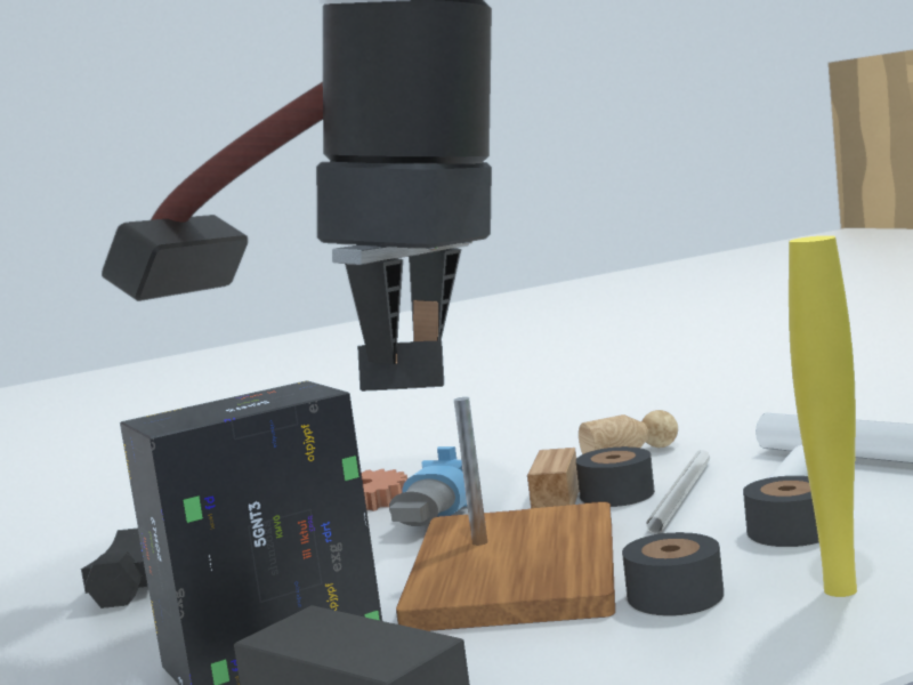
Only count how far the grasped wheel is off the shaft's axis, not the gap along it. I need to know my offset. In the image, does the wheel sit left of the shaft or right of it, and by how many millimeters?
Left of it, 25 mm
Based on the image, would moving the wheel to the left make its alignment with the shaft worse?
Yes
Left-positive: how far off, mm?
25 mm
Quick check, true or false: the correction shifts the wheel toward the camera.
True
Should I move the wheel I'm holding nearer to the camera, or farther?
I should move it nearer.
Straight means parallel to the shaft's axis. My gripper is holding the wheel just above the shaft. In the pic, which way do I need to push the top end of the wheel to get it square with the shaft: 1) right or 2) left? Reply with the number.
2
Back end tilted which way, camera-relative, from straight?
Away from the camera.
